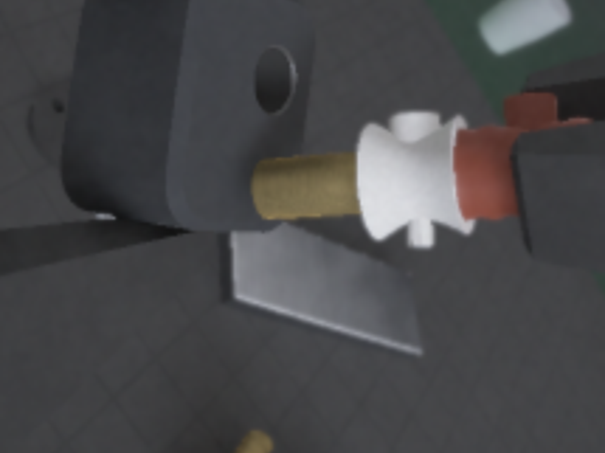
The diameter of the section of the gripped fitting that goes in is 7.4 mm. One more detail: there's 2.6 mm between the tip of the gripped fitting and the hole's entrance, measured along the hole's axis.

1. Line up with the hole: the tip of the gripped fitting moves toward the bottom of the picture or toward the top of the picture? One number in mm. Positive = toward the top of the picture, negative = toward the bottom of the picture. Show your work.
Tip at (264, 189), hole at (275, 80)
Gap along the axis ≈ 2.6 mm
Pushed straight in, it lands at (248, 187)
Its miss has a component of 108.9 px toward the bottom of the picture
Scale that way ≈ 7.91 px/mm
Offset = 108.9 / 7.91 = 13.8 mm
=> +13.8
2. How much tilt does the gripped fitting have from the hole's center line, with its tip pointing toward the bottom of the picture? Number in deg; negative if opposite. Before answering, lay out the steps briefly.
Tip at (264, 189)
20 mm back along its center line: (420, 177)
If it were straight, that would be at (408, 206)
The difference has a component of 27.9 px toward the top of the picture
At about 8.79 px/mm, that's 27.9 / 8.79 = 3.2 mm
Its back end leans asin(3.2 / 20) = 9° that way, so its tip points toward the bottom of the picture
=> +9
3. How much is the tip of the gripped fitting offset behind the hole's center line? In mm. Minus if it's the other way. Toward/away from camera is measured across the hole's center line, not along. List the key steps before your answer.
Tip at (264, 189), hole at (275, 80)
Gap along the axis ≈ 2.6 mm
Pushed straight in, it lands at (248, 187)
Its miss has a component of 19.4 px toward the viewer
Scale that way ≈ 4.73 px/mm
Offset = 19.4 / 4.73 = 4.1 mm
=> -4.1
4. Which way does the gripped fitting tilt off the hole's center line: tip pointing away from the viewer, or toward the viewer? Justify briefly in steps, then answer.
If it were straight, the gripped fitting would be seen about 53° from end-on
It's seen about 65° from end-on
Its back end leans 65 - 53 = 12° away from the viewer, so its tip points toward the viewer
=> Toward
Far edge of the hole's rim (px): (294, 83)
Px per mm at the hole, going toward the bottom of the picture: 7.8
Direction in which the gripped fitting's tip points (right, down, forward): [-0.97, 0.08, 0.22]
